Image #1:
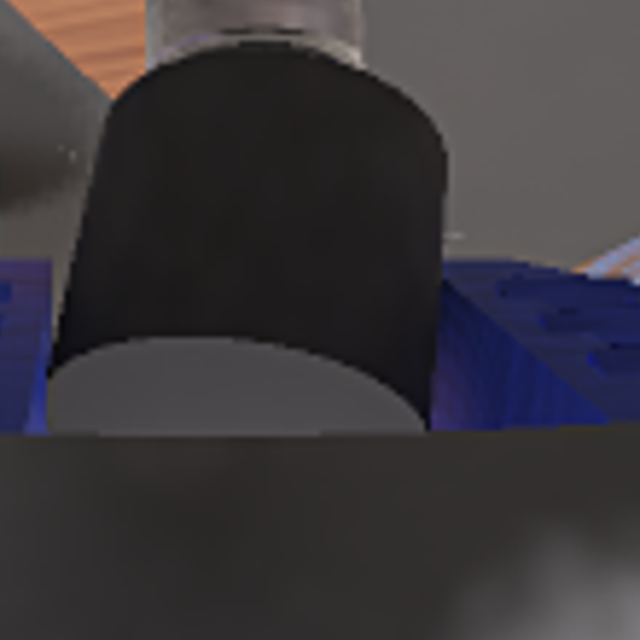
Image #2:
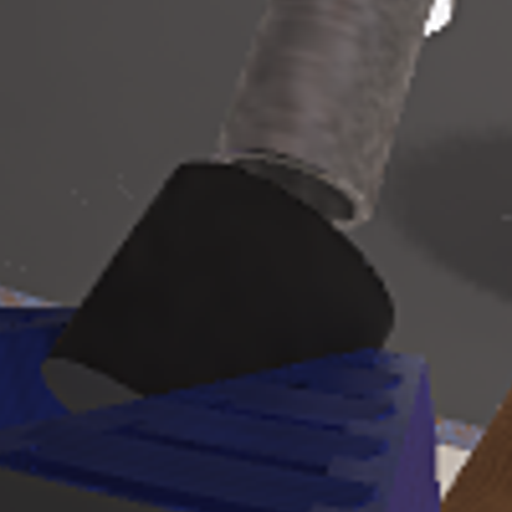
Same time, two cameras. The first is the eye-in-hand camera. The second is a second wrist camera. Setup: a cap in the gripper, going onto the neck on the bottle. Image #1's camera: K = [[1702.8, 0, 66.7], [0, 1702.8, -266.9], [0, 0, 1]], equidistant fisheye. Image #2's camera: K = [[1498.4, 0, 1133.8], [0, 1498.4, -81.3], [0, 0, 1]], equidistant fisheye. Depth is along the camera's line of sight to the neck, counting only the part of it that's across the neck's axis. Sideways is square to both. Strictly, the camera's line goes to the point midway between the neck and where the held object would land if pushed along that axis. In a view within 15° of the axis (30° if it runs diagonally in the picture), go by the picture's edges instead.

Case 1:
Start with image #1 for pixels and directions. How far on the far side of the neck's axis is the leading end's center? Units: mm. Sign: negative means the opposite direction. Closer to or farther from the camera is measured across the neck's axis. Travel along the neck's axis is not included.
0.0

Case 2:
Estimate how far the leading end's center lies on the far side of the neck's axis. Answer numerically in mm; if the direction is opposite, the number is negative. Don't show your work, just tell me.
0.0

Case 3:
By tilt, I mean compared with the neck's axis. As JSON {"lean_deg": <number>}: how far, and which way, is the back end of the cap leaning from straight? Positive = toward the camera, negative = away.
{"lean_deg": 14.8}

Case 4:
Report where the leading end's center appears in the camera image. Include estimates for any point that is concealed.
[274, 155]

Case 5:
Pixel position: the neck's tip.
[255, 79]

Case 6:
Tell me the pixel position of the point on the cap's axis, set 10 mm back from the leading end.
[246, 349]

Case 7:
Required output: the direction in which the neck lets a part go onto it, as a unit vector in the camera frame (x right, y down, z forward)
[0.02, -0.81, 0.59]

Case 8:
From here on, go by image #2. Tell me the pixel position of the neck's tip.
[290, 192]

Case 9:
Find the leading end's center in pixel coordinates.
[282, 251]

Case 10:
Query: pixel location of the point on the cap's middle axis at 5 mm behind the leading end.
[238, 320]

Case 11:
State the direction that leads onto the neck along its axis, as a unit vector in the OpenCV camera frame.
[0.02, -0.81, 0.59]

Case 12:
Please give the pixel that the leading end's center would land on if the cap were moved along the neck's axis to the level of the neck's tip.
[299, 192]

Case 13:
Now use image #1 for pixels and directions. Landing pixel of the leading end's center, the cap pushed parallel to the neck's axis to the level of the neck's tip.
[271, 78]

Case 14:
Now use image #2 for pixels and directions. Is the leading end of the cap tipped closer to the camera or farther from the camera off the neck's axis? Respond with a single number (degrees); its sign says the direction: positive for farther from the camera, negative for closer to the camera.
5.9

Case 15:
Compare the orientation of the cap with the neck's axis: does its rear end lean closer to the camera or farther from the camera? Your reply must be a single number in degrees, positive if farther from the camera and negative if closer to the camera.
-5.9
